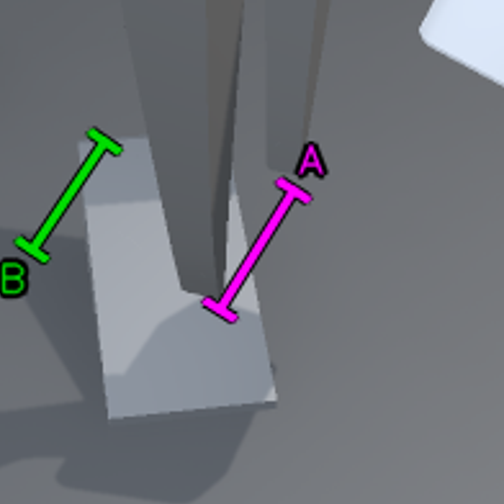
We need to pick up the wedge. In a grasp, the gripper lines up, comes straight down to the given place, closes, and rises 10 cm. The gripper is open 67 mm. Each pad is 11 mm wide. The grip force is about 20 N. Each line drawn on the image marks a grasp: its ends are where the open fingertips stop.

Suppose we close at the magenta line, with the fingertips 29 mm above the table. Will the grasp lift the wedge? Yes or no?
No
